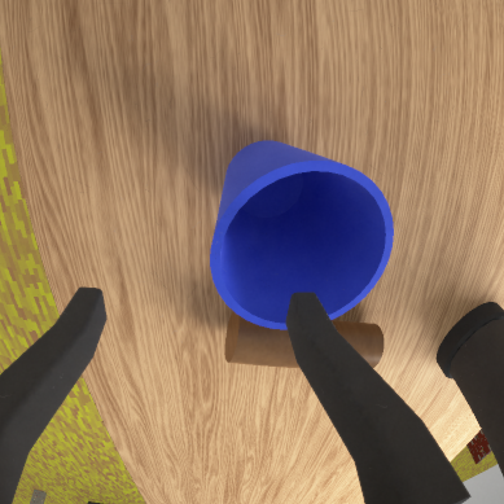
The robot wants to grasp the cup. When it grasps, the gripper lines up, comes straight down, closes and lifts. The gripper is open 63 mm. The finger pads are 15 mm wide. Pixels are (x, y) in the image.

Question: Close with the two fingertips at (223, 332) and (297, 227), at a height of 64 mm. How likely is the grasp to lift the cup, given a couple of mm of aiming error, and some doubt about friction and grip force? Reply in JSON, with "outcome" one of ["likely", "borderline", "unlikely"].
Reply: {"outcome": "likely"}
